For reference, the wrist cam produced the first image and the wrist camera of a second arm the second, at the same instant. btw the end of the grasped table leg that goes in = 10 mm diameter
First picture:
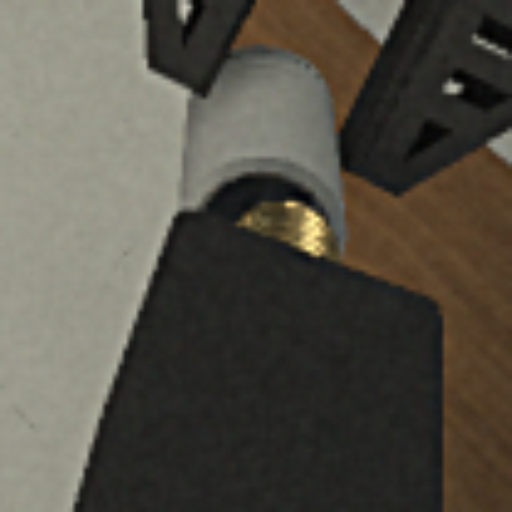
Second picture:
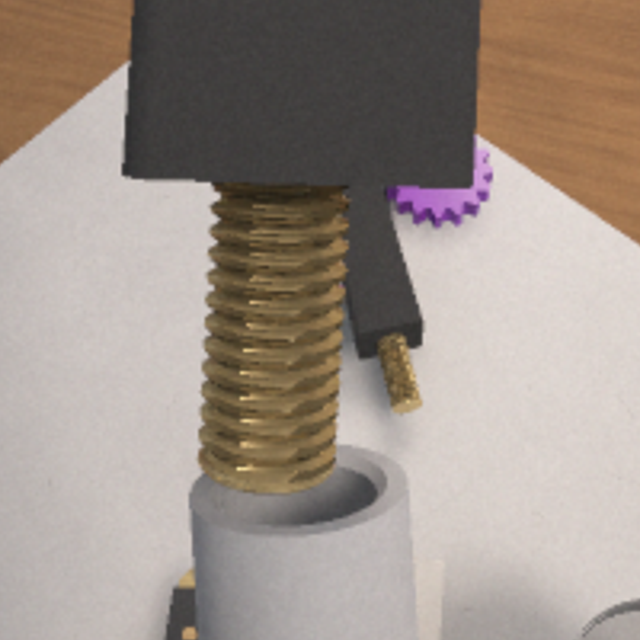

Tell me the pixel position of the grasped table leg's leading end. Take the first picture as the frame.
[284, 248]
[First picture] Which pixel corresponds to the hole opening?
[261, 232]
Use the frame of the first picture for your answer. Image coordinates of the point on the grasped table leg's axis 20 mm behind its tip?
[267, 358]
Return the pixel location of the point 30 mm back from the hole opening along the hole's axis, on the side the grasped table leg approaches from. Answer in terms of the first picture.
[263, 438]
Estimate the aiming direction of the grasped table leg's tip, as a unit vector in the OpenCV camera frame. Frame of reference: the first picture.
[0.19, -0.24, 0.95]
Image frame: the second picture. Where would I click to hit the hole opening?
[298, 485]
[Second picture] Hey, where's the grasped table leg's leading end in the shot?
[266, 464]
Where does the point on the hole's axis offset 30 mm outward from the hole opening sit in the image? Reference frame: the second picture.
[270, 60]
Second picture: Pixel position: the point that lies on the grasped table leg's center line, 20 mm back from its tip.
[281, 181]
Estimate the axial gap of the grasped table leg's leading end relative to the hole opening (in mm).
1.7
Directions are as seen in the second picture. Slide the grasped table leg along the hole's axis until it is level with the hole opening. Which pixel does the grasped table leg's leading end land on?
[268, 489]
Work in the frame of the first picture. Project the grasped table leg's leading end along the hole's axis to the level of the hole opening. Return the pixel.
[284, 239]
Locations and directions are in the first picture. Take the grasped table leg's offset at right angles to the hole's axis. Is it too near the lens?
No
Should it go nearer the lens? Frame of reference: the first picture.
Yes
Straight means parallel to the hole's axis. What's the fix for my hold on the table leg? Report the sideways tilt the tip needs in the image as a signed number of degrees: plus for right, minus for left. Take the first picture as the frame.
-5°
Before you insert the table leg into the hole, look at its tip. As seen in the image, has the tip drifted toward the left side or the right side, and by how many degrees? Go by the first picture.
The right side, 5 degrees
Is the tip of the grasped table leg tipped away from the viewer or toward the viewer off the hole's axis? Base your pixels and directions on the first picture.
away
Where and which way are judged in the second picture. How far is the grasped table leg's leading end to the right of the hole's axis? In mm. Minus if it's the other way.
-2.2
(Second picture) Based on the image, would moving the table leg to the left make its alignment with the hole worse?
Yes
